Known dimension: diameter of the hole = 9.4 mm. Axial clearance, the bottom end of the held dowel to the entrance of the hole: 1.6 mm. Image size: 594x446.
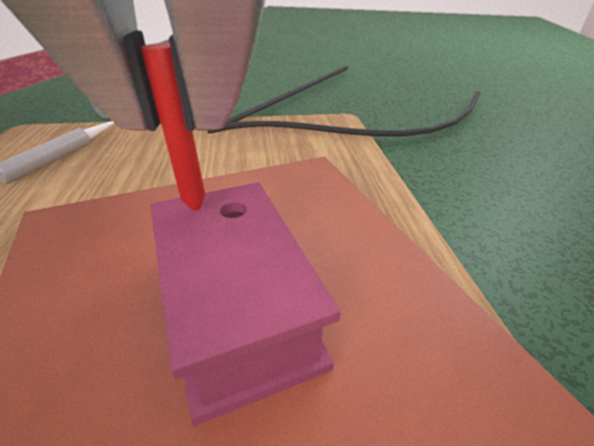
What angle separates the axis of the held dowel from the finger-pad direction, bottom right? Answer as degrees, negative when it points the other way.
+1.4
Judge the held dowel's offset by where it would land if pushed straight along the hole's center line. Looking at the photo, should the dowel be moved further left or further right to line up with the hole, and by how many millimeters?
Further right, 12.2 mm
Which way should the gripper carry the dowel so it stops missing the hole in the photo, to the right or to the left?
It should carry it to the right.
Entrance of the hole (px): [233, 209]
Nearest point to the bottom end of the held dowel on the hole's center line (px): [232, 206]
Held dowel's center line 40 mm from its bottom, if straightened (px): [170, 86]
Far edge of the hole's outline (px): [231, 202]
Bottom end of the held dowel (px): [195, 208]
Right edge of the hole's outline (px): [246, 207]
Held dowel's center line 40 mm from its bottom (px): [167, 86]
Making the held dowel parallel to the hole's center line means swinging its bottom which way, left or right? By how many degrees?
Left, 1.1°
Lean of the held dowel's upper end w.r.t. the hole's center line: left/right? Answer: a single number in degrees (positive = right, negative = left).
-1.1
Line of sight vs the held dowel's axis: 57.2°
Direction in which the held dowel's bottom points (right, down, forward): [0.01, 0.80, 0.59]
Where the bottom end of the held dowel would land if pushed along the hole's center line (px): [196, 212]
